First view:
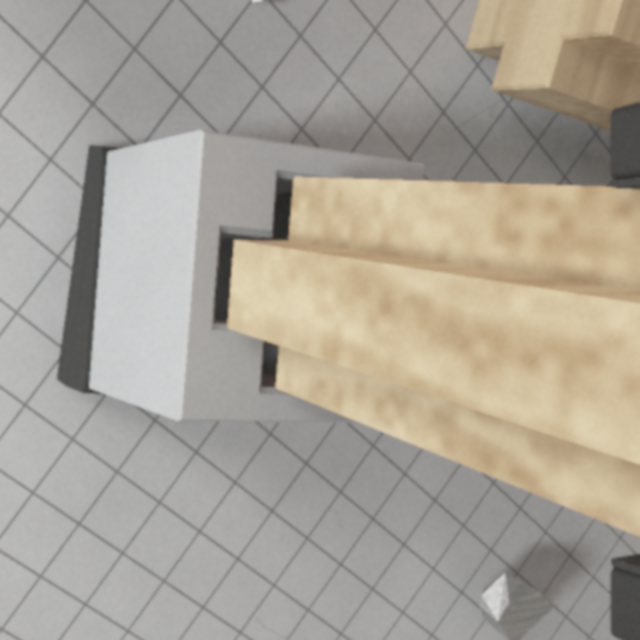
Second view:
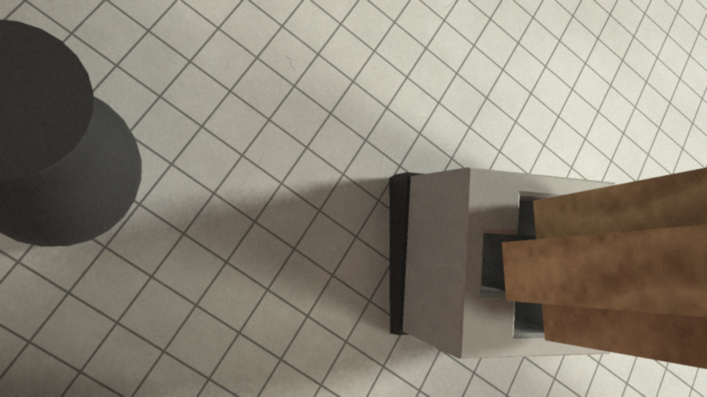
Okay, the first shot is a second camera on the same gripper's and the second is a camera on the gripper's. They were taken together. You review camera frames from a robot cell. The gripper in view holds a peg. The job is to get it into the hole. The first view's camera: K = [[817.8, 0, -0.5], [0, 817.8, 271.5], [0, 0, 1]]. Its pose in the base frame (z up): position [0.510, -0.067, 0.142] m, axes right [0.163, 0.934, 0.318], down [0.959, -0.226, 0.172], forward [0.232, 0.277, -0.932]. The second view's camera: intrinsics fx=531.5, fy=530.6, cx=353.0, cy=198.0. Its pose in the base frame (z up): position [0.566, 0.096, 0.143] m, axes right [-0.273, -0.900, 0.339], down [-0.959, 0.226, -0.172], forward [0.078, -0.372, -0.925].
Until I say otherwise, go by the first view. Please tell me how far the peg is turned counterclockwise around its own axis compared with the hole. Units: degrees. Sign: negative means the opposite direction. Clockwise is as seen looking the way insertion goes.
4
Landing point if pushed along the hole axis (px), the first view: x=301, y=282
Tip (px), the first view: x=317, y=283
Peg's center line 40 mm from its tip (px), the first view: x=581, y=338
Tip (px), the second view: x=559, y=268
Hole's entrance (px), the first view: x=309, y=285
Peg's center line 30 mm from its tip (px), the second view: x=676, y=267

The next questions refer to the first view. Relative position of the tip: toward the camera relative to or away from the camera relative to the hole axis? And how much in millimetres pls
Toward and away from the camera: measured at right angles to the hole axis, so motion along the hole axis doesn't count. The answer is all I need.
Toward, 1.6 mm

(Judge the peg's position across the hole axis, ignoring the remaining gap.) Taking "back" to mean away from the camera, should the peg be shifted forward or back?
back
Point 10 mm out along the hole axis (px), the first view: x=357, y=288

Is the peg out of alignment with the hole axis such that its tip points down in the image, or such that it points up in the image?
Up
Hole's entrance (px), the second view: x=543, y=265
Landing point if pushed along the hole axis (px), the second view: x=549, y=266
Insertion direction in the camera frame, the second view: [-0.33, 0.03, 0.94]

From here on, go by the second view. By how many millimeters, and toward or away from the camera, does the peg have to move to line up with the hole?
1.7 mm toward the camera.
